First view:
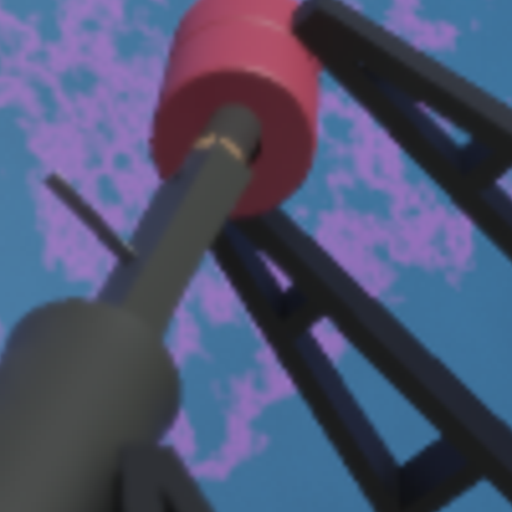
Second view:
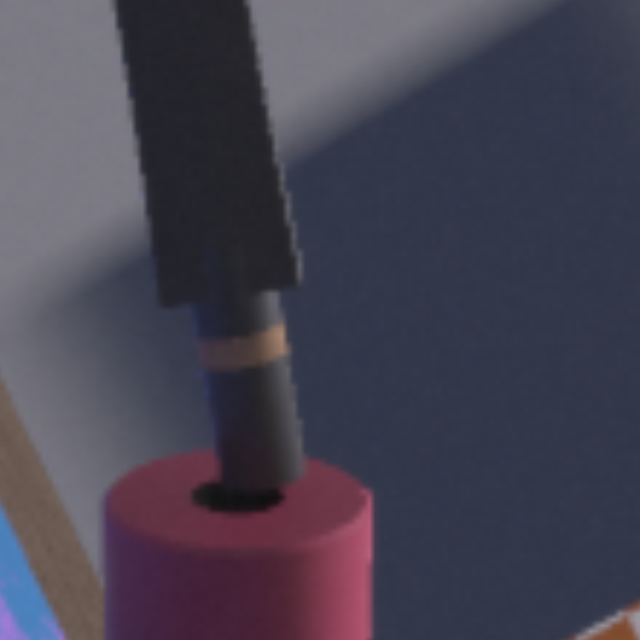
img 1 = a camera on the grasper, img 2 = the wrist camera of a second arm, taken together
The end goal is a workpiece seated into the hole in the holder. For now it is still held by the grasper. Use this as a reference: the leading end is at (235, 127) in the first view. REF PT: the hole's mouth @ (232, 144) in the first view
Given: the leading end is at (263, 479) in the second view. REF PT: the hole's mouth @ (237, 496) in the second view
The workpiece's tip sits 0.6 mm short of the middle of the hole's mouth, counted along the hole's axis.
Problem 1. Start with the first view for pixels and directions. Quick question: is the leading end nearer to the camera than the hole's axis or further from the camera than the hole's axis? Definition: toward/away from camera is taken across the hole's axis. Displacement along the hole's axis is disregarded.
Nearer
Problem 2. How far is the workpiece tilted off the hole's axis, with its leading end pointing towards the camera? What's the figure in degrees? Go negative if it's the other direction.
5
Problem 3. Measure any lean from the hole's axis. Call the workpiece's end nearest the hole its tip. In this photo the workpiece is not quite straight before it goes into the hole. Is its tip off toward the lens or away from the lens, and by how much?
Toward the lens, 5°
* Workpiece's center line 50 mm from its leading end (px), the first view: (76, 405)
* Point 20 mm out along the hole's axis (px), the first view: (218, 231)
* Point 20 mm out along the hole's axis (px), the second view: (241, 156)
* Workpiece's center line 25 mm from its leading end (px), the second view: (190, 49)
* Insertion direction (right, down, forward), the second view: [0.00, 0.90, 0.44]
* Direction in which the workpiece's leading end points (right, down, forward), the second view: [0.17, 0.92, 0.35]
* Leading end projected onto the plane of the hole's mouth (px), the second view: (263, 488)
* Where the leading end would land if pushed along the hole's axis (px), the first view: (235, 125)
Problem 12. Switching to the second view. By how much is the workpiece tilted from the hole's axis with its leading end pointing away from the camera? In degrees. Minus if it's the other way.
-5
